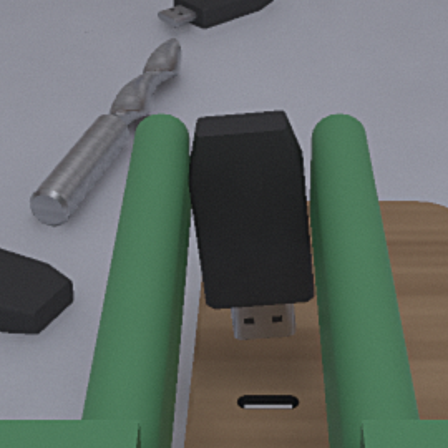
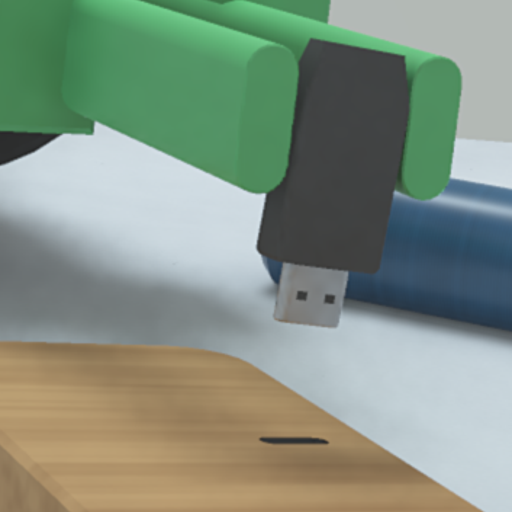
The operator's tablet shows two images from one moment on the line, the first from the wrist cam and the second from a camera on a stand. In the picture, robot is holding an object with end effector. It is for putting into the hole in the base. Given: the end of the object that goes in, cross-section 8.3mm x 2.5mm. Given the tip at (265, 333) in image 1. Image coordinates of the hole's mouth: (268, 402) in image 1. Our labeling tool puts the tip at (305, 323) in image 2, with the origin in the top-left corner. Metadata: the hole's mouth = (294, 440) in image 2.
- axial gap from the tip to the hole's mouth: 1.34 cm
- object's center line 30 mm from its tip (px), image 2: (354, 67)
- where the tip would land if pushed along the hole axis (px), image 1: (266, 409)
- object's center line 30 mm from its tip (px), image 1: (242, 140)
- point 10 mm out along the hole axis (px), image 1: (267, 345)
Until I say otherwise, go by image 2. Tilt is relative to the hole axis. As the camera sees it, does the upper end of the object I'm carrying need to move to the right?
No
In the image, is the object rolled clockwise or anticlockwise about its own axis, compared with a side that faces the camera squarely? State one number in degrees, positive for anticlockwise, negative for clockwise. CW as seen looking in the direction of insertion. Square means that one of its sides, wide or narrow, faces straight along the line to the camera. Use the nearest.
29
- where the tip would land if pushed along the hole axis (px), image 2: (290, 436)
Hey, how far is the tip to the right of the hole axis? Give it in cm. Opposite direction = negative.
-0.05
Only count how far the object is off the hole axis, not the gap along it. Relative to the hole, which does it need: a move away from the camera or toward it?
toward
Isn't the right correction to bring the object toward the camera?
Yes
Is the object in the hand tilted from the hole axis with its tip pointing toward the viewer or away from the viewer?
toward
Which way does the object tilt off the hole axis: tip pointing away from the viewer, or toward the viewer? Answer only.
toward
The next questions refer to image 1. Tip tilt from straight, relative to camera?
2° away from the camera.
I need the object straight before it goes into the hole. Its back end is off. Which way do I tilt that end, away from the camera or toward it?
Away from the camera.
